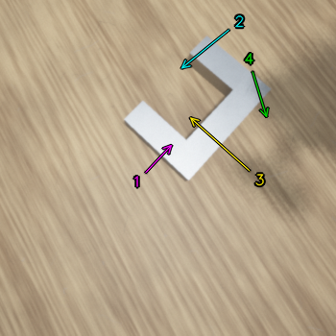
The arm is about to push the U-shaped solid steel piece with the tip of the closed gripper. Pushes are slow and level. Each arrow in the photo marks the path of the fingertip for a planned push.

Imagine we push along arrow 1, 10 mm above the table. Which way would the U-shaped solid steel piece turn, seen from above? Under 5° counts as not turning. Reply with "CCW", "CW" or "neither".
neither
